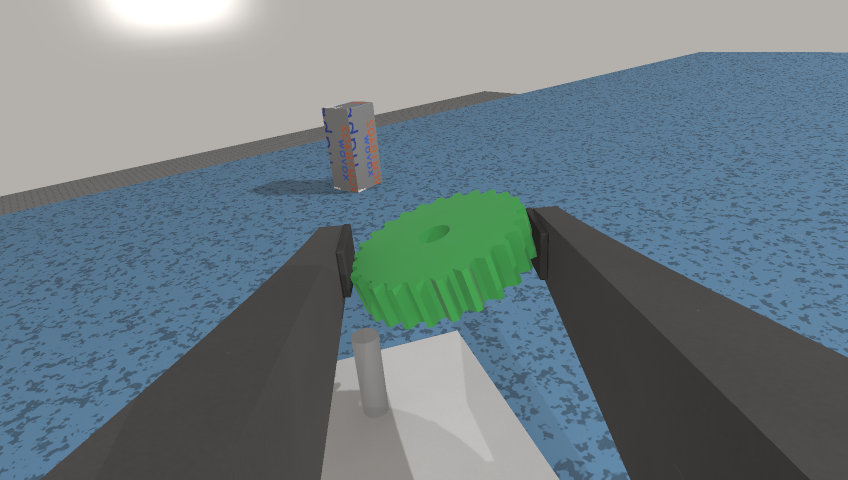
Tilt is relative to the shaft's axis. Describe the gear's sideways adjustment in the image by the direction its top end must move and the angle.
Right, 16°
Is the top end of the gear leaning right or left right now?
Left
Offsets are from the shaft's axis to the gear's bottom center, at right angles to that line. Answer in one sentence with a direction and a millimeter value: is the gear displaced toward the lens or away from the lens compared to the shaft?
It is displaced 2.8 mm toward the lens.
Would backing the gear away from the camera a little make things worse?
No
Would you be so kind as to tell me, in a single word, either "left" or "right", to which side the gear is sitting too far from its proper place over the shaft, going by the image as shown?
right
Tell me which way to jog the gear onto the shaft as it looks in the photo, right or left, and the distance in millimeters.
Left, 27.7 millimeters
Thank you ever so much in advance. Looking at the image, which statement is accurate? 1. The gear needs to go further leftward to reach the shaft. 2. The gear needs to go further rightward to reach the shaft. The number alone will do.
1
